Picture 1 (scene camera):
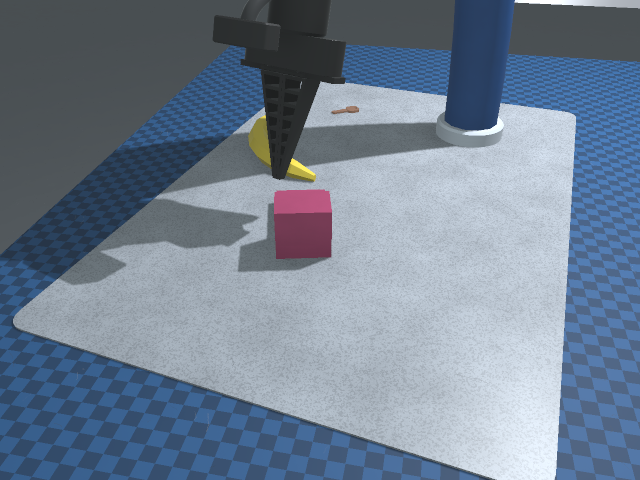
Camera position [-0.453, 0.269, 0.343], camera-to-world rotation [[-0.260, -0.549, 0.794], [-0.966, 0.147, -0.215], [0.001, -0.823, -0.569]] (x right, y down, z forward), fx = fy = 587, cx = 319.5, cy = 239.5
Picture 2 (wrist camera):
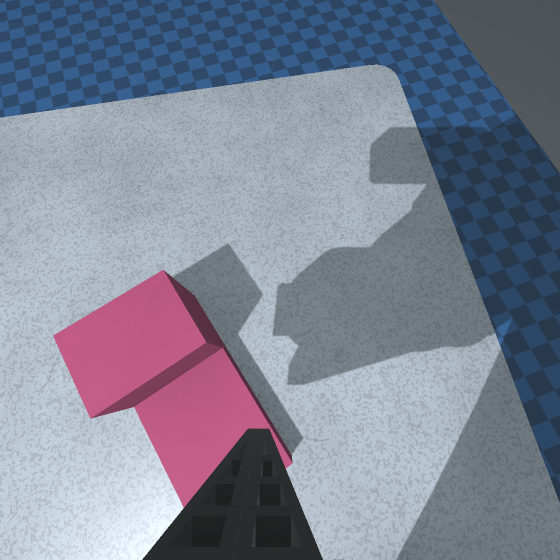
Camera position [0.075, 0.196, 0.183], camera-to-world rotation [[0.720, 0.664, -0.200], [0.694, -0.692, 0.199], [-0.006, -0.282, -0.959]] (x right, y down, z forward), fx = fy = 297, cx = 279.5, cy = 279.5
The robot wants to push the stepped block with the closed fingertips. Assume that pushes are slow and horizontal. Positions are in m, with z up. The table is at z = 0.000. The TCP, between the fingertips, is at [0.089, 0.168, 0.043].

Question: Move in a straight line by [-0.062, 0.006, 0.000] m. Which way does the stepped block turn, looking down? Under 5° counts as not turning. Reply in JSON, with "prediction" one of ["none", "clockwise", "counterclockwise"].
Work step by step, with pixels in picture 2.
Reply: The push goes from [258, 439] to [175, 328].
In picture 2, it goes mostly up.
The center of mass is at [174, 373]. Projected to the push's height, it's at [156, 374].
The push's line passes right of the center of mass.
Pushing up, right of the center of mass, turns it counterclockwise.
Answer: {"prediction": "counterclockwise"}

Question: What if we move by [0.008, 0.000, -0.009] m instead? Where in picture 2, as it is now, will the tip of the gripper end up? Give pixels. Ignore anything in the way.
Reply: [272, 448]

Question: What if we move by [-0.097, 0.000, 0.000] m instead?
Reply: [119, 287]

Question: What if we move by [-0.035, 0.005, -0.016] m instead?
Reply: [218, 372]
